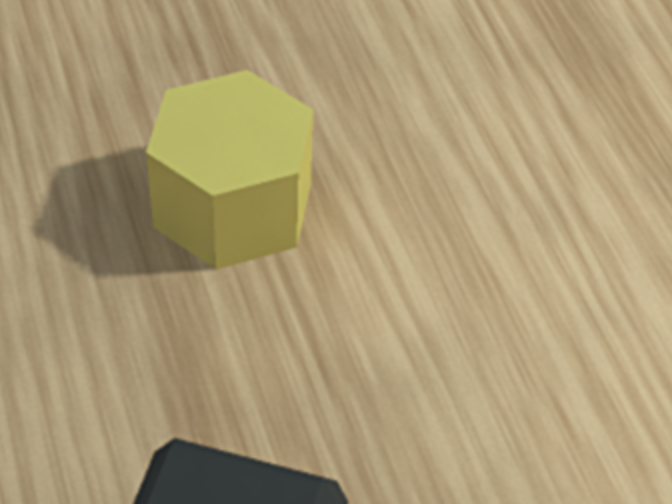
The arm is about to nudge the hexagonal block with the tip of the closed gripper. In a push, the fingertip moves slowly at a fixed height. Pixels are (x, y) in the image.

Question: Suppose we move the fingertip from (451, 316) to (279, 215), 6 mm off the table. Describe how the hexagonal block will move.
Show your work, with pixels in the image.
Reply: In the image, it goes mostly left.
The center of mass is at (231, 169). Projected to the push's height, it's at (232, 187).
The push's line passes through the center of mass.
Pushing left, through the center of mass, slides it with almost no turn.
Answer: It slides along with almost no turn.
